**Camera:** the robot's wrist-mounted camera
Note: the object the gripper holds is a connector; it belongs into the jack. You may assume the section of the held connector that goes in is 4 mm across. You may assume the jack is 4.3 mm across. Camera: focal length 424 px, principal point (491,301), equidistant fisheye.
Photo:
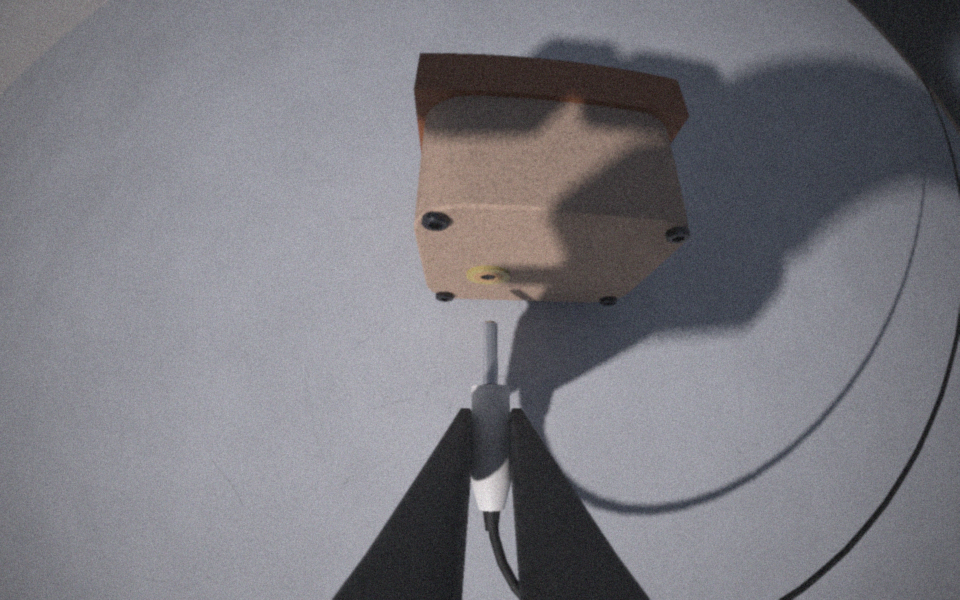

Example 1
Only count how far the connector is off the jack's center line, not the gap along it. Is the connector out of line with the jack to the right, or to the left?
right
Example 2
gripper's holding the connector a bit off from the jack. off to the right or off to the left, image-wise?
to the right
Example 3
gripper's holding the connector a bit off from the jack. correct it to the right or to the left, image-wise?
to the left
